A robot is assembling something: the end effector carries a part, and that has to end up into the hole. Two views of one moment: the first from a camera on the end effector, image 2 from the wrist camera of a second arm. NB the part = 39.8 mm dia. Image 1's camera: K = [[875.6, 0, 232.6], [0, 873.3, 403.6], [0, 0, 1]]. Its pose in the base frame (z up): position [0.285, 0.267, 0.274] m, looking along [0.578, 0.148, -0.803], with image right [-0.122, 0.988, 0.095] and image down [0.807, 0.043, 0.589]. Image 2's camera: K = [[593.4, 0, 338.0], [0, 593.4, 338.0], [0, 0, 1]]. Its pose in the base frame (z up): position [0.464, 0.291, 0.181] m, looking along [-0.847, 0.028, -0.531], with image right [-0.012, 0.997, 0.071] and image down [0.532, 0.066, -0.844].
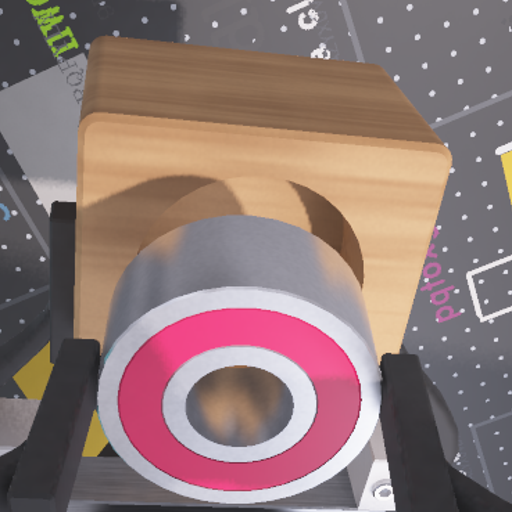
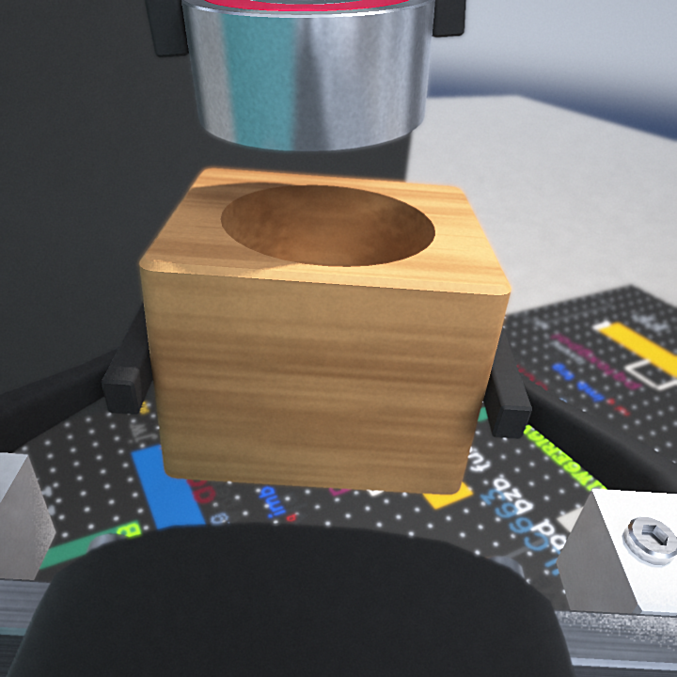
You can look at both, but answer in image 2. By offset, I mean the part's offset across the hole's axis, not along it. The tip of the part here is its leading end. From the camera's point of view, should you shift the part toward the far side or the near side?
The near side
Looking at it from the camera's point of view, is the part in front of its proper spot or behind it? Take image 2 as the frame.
behind
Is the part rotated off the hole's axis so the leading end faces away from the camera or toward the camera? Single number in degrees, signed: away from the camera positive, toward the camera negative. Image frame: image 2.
+5
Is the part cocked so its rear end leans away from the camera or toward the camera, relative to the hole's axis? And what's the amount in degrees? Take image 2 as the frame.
5° toward
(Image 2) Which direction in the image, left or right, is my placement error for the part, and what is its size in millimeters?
Left, 4 mm
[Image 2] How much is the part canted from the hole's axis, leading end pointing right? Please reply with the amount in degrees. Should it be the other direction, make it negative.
+4
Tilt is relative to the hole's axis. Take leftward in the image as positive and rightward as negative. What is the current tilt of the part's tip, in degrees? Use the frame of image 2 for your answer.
-4°
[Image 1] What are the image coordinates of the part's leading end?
(237, 330)
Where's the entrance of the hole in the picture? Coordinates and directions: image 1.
(248, 287)
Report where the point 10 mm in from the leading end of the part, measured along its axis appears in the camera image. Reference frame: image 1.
(238, 370)
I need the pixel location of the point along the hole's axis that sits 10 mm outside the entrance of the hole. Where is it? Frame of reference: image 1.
(255, 316)
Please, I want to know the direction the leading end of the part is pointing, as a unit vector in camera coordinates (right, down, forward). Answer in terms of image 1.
[-0.01, -0.66, 0.75]
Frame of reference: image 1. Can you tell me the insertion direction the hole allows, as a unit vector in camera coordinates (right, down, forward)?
[-0.09, -0.59, 0.80]
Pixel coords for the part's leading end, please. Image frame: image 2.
(312, 111)
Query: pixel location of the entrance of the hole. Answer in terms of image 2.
(329, 219)
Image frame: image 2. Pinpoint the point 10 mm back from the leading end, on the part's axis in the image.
(310, 49)
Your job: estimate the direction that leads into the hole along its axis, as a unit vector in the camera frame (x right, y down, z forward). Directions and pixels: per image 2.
[-0.07, 0.84, 0.54]
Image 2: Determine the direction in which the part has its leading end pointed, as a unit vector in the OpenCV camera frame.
[0.00, 0.79, 0.61]
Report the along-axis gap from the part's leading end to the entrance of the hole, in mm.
19
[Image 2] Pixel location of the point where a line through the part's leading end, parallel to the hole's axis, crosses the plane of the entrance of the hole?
(307, 213)
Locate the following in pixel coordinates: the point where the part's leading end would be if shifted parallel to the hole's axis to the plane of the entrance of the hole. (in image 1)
(226, 272)
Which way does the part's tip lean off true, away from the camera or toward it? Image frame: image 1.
Toward
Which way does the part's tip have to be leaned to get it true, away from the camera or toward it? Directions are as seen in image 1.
Away
